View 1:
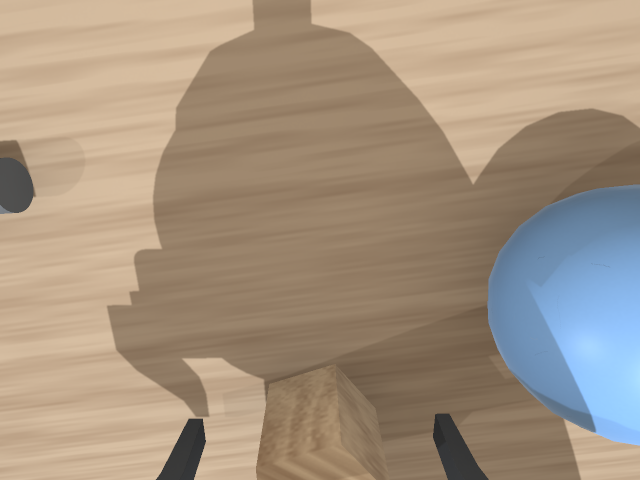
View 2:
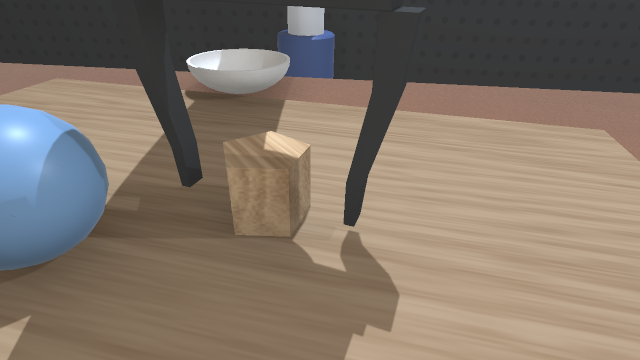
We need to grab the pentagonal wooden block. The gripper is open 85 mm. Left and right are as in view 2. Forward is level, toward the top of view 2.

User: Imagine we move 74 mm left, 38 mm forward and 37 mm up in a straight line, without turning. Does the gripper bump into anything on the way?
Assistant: Yes.
